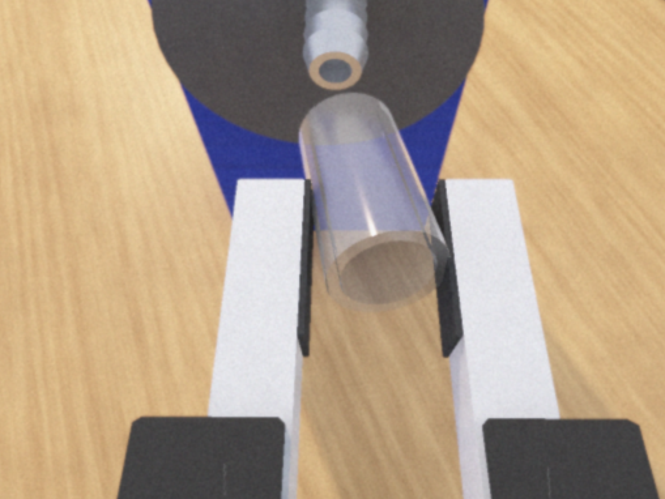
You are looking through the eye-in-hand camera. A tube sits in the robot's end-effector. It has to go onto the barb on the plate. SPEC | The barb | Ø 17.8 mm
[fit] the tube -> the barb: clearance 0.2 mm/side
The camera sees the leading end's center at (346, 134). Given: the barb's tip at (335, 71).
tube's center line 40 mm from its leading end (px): (383, 259)
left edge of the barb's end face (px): (309, 71)
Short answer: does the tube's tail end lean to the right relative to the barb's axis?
yes
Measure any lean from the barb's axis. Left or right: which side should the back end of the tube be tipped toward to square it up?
Left
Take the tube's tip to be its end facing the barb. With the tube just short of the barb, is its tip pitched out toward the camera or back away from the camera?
Back away from the camera
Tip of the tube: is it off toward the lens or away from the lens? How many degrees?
Away from the lens, 15.5°
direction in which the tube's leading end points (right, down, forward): [-0.16, -0.68, 0.71]
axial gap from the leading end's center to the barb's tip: 0.0216 m
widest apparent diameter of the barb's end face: 52 px
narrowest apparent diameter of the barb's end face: 38 px
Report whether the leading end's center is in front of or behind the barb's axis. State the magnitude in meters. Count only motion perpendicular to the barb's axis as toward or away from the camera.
in front, 0.0006 m
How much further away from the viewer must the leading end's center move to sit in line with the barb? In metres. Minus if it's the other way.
0.0006
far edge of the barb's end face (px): (335, 89)
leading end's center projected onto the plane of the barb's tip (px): (346, 69)
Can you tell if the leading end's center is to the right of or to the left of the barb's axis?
right
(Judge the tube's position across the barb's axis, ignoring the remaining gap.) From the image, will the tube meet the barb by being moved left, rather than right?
Yes
